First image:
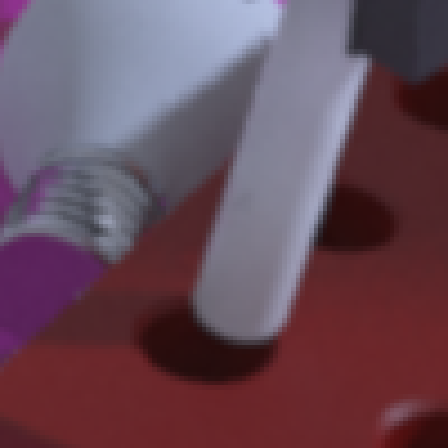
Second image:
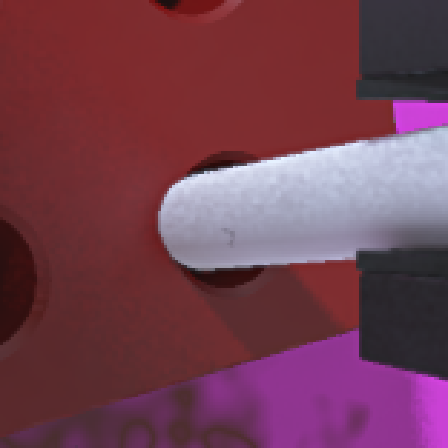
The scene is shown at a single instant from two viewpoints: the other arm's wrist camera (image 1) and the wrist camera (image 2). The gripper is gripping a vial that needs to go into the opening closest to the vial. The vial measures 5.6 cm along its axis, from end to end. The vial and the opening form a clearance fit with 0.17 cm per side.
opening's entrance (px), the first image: (205, 338)
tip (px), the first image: (237, 315)
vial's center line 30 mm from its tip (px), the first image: (323, 40)
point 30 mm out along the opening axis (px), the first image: (239, 63)
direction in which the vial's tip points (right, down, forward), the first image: [-0.27, 0.77, 0.58]
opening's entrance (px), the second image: (233, 224)
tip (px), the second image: (198, 222)
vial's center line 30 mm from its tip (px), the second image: (375, 197)
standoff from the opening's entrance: 1 mm
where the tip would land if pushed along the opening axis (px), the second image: (194, 222)
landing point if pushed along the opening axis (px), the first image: (236, 321)
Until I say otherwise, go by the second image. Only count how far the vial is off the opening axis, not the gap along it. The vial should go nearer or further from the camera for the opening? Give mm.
Further, 4 mm.
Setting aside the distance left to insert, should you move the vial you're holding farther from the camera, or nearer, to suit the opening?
Farther
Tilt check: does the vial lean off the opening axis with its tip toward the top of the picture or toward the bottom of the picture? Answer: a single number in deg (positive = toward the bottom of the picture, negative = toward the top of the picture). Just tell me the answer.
5
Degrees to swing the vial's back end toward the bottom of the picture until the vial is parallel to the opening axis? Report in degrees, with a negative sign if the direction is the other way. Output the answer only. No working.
5
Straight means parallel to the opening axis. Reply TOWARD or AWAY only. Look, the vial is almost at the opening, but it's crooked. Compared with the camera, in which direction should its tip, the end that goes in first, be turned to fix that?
TOWARD
